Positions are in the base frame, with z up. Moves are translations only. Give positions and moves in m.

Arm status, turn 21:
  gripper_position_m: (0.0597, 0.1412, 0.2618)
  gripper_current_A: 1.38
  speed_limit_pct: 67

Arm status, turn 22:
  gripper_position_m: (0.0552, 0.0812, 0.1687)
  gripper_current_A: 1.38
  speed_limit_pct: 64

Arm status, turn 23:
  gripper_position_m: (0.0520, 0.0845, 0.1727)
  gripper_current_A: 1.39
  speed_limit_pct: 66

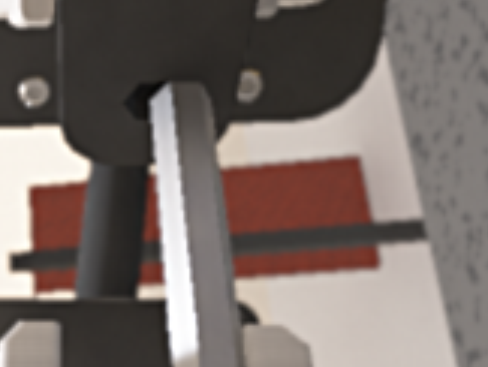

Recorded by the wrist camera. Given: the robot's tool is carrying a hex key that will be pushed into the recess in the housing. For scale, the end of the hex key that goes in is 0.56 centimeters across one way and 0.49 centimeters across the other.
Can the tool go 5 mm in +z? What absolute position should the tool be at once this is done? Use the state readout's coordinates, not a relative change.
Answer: (0.0520, 0.0845, 0.1777)
